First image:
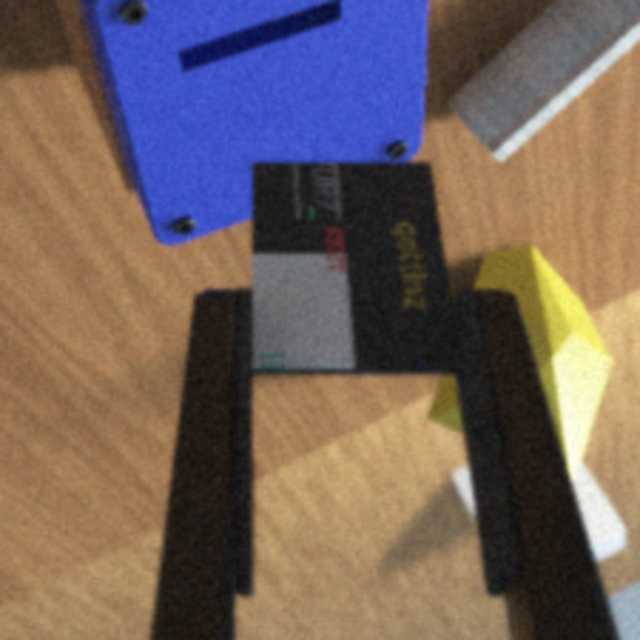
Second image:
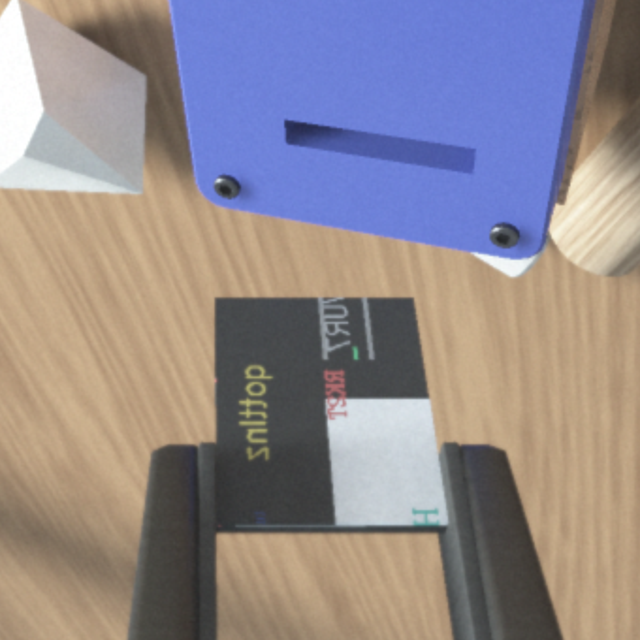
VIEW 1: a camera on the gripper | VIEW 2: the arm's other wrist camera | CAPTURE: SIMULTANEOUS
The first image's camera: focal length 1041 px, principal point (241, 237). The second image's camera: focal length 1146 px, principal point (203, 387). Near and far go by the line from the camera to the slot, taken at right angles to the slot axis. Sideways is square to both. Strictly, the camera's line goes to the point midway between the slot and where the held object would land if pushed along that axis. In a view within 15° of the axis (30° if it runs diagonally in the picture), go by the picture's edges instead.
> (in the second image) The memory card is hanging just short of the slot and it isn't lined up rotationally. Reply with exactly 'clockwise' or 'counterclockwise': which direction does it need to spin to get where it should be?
counterclockwise
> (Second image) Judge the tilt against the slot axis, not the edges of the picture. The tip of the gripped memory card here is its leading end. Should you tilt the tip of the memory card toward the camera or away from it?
toward
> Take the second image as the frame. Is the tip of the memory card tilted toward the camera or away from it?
away
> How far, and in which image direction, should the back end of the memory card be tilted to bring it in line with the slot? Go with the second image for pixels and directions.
19.5° to the left
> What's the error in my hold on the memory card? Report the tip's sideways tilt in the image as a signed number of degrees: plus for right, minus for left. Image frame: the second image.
-19.5°
